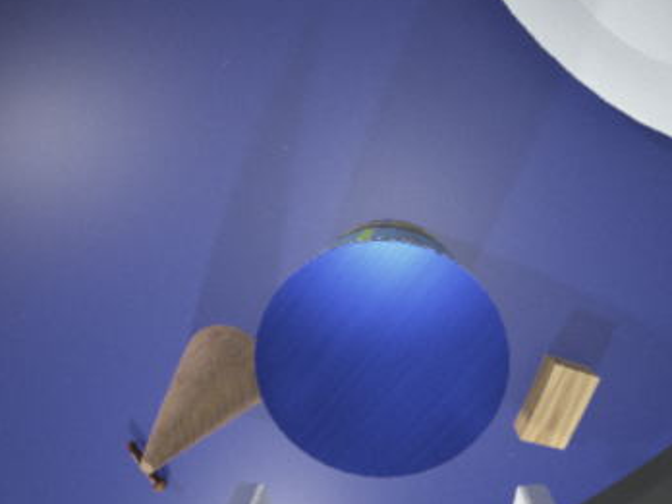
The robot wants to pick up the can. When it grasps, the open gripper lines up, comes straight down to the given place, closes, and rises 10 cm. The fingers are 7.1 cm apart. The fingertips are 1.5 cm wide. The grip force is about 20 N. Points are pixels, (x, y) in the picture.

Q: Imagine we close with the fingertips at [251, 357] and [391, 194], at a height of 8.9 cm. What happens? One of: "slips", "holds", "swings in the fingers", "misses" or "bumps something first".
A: slips
